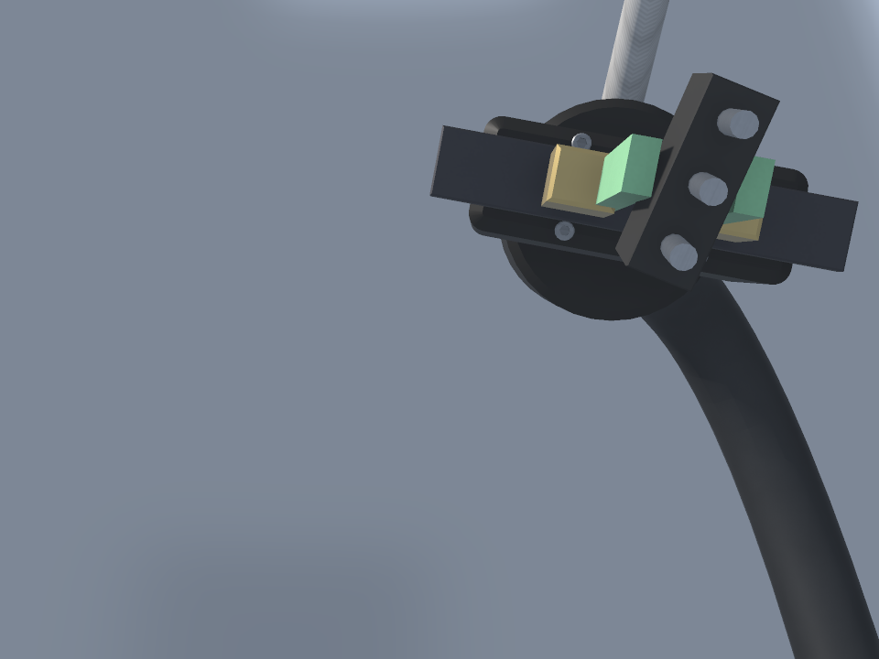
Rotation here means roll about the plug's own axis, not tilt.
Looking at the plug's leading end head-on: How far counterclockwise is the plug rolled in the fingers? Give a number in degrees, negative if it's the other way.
-12
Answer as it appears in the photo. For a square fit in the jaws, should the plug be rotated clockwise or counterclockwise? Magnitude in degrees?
counterclockwise, 12°
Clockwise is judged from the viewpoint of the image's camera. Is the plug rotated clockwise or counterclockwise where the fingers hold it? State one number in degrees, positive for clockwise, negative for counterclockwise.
12
